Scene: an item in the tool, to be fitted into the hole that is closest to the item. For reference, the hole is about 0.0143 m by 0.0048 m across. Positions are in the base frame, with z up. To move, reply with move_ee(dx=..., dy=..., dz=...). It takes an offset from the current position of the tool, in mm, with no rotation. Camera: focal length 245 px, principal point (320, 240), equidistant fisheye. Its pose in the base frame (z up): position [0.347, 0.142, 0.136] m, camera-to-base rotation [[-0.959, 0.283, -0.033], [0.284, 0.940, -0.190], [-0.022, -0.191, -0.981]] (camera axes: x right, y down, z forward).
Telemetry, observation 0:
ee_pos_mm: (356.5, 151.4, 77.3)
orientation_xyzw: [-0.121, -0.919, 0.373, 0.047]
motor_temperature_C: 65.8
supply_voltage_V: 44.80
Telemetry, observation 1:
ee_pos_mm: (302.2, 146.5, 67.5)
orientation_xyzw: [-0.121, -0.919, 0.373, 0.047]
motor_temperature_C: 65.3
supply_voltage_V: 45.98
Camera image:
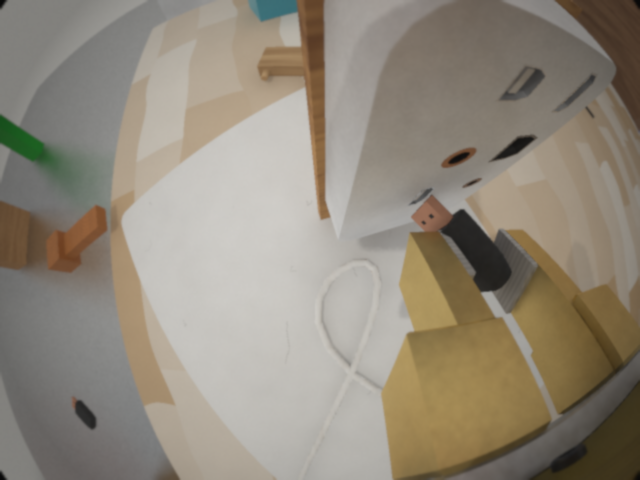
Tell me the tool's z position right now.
67.5 mm

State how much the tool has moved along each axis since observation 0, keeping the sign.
(-54.3, -4.9, -9.8)

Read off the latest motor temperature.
65.3 C
